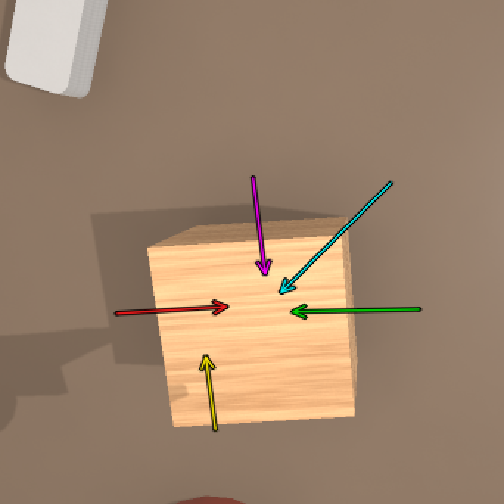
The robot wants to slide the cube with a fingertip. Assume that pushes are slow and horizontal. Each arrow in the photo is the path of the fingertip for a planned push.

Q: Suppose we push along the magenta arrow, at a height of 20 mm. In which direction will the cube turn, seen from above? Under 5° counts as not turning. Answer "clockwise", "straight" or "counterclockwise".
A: straight
